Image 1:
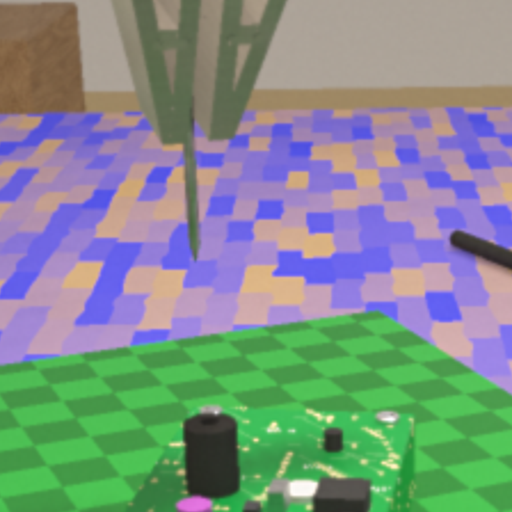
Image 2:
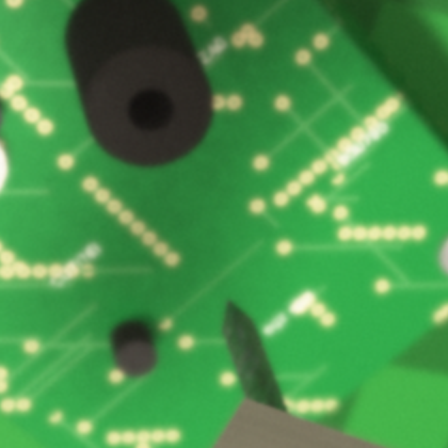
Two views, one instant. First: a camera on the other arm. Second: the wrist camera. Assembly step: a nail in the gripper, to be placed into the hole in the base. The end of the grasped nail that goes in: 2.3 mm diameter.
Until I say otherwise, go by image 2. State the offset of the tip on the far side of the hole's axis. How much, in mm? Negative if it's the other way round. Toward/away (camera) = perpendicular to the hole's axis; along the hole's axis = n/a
-1

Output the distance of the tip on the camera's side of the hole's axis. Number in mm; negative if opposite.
+1

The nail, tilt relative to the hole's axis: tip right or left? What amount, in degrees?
0°

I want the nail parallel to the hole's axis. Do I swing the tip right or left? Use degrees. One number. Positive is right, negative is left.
0
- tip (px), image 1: (195, 261)
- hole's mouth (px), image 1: (209, 421)
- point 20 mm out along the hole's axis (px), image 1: (204, 322)
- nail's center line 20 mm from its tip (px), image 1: (189, 153)
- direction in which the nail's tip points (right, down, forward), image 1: [0.01, 0.92, 0.38]
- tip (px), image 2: (228, 301)
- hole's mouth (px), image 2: (150, 110)
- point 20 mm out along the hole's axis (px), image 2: (193, 229)
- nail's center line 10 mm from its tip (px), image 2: (259, 383)
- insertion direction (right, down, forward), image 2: [-0.28, -0.61, 0.74]
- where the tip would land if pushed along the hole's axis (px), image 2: (155, 99)
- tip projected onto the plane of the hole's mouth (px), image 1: (204, 422)
